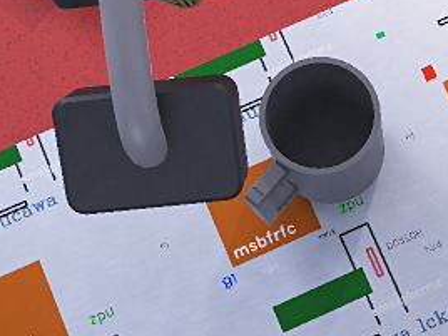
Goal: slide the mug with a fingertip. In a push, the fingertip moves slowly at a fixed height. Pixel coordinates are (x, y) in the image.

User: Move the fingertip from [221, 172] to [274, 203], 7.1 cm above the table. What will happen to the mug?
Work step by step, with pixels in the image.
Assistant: In the image, it goes mostly right.
The center of mass is at [319, 144]. Projected to the push's height, it's at [314, 130].
The push's line passes below the center of mass.
Pushing right, below the center of mass, turns it counterclockwise.
Answer: It slides, and turns counterclockwise by about 20° (seen from above).
